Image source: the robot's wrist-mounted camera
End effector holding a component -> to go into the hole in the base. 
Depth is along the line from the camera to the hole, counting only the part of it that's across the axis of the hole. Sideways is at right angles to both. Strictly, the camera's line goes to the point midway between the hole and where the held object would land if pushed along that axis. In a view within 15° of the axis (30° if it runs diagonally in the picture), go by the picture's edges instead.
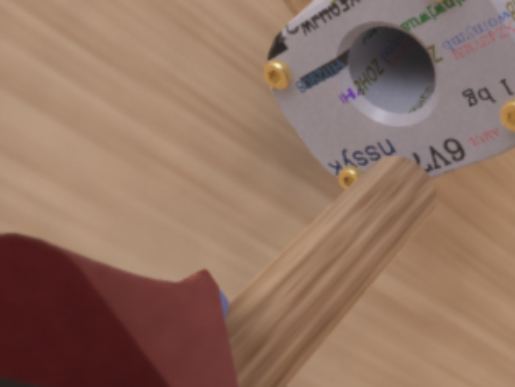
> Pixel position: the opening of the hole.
[387, 76]
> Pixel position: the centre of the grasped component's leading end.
[400, 190]
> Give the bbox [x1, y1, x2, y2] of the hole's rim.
[343, 30, 432, 118]
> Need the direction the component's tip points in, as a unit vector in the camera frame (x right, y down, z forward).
[0.51, -0.54, 0.66]
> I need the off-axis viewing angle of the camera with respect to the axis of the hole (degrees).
38.4 degrees
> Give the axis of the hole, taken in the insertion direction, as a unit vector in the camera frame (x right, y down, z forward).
[0.47, -0.65, 0.60]
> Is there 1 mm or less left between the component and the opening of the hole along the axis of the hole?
Yes
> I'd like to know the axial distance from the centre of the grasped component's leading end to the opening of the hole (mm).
0.9 mm
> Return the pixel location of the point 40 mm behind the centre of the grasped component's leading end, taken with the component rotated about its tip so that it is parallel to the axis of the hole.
[279, 366]
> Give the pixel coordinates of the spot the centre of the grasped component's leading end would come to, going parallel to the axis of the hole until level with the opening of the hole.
[403, 187]
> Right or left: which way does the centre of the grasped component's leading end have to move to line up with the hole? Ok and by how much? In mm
Left, 12.4 mm
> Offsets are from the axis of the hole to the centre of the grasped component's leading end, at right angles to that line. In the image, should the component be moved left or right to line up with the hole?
Left
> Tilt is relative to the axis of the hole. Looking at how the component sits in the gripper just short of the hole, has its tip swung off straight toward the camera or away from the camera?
Its tip has swung 5.1° away from the camera.
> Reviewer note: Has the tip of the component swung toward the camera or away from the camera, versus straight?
The tip has swung 5.1° away from the camera.
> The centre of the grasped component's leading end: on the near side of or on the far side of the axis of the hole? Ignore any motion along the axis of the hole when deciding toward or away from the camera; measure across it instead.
Far side
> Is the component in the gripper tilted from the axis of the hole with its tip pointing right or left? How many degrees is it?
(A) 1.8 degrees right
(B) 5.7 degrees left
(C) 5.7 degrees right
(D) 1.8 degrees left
C
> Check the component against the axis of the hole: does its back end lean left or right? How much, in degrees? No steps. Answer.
Left, 5.7 degrees
